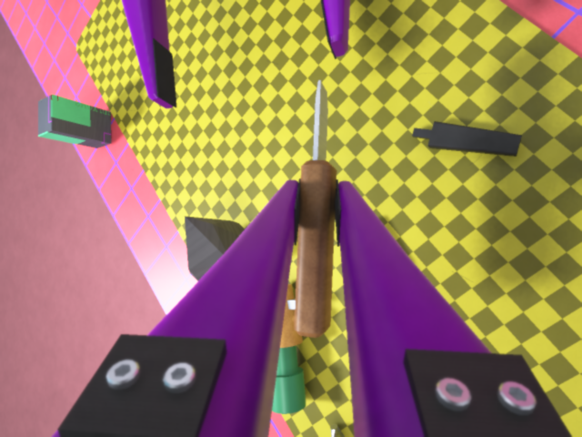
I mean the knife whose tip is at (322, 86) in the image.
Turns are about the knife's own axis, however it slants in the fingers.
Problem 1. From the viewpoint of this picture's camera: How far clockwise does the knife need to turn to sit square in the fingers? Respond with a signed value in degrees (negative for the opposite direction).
13
